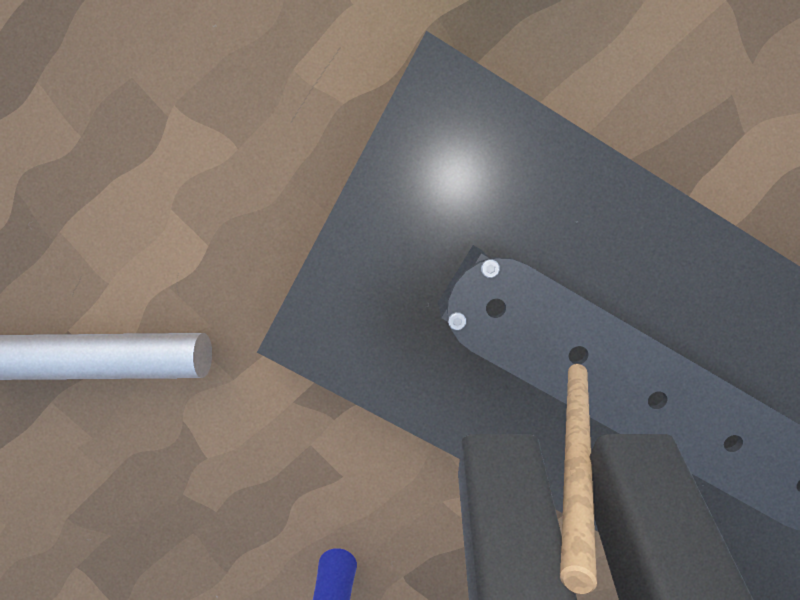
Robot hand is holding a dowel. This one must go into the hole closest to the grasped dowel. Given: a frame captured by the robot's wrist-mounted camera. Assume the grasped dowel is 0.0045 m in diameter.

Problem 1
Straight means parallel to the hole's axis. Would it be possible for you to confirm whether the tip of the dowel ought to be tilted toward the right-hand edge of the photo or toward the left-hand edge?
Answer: It ought to be tilted toward the left-hand edge.
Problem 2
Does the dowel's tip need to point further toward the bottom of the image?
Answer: Yes
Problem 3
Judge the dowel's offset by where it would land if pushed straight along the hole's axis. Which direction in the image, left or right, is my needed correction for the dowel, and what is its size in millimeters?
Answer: Right, 3.8 mm
